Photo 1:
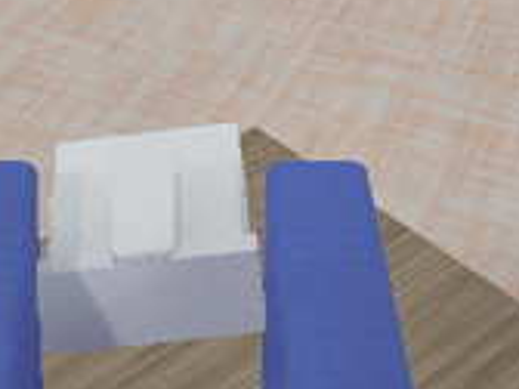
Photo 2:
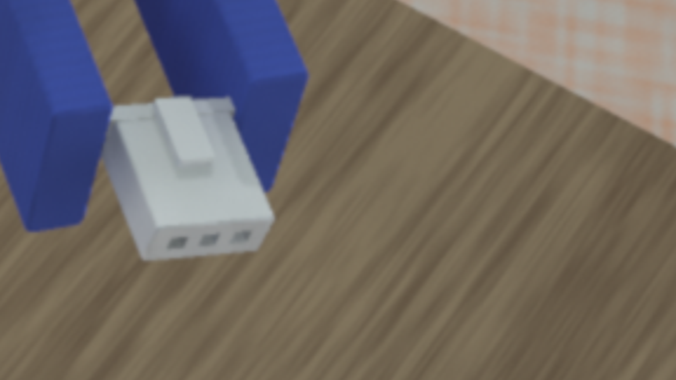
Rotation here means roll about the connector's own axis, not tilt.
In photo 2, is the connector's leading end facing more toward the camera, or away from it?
toward

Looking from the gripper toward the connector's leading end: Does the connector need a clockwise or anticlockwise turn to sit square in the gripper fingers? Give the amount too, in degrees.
8° clockwise

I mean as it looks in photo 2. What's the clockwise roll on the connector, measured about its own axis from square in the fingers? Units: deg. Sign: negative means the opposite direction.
8

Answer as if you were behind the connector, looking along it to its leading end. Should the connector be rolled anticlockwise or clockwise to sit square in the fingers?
clockwise
